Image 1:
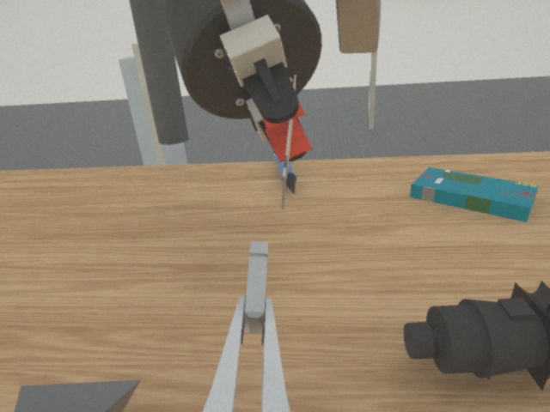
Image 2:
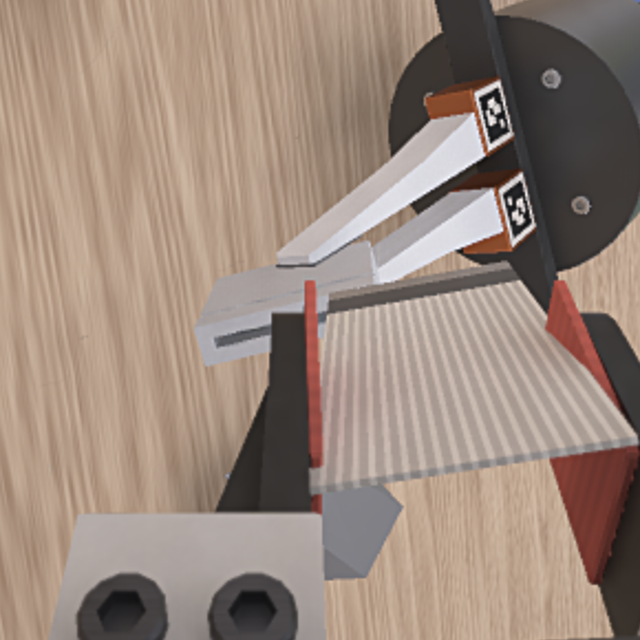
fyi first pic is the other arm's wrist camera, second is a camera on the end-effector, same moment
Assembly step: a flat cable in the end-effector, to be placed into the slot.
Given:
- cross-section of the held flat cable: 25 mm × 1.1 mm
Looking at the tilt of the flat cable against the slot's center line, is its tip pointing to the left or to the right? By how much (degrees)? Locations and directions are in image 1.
3.3° left

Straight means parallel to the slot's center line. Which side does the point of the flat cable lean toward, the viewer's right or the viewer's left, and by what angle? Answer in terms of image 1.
The viewer's left, 3.3°

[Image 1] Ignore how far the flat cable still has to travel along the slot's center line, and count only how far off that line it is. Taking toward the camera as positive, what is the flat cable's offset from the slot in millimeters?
22.2 mm

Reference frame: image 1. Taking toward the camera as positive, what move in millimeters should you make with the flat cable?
-22.2 mm

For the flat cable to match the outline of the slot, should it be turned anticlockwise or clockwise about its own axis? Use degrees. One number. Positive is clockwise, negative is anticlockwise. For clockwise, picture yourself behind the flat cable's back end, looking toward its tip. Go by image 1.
-3.8

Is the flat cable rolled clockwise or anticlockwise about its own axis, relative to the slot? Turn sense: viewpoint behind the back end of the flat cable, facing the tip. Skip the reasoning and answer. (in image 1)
clockwise

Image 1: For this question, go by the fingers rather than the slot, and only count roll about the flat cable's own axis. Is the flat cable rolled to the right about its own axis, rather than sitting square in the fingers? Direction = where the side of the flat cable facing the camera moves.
yes
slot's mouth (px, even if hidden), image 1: [258, 256]
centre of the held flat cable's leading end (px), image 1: [283, 193]
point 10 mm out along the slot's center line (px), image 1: [260, 236]
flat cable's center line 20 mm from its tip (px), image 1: [287, 155]
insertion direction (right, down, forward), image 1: [-0.05, 0.86, -0.51]
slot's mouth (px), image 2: [288, 325]
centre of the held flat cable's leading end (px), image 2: [418, 280]
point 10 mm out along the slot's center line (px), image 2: [284, 348]
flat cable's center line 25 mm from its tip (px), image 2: [433, 336]
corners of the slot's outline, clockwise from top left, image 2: [213, 339], [362, 302], [365, 312], [216, 348]
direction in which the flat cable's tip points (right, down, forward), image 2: [0.08, -0.10, 0.99]
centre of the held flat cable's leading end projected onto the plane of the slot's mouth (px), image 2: [408, 245]
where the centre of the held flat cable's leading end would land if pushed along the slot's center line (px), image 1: [281, 235]
